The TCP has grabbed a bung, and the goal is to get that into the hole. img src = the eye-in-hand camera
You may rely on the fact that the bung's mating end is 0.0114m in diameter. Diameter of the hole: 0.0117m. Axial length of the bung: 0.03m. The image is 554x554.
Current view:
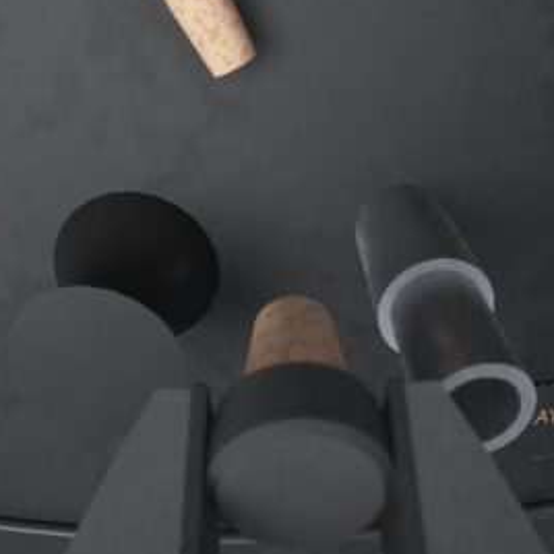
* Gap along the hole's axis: 2.8 mm
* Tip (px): (293, 329)
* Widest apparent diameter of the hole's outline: 88 px
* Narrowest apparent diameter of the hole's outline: 63 px

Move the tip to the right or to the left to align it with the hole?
Right
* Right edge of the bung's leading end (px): (332, 320)
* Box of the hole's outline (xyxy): [436, 376, 521, 444]
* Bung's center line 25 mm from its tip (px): (299, 462)

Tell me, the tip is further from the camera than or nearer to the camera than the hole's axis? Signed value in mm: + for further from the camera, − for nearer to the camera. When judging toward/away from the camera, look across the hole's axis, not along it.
-22.2

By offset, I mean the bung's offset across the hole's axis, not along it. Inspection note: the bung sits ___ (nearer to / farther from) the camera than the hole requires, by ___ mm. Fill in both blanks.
Nearer to, 22.2 mm
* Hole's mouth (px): (479, 411)
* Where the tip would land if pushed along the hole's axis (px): (293, 318)
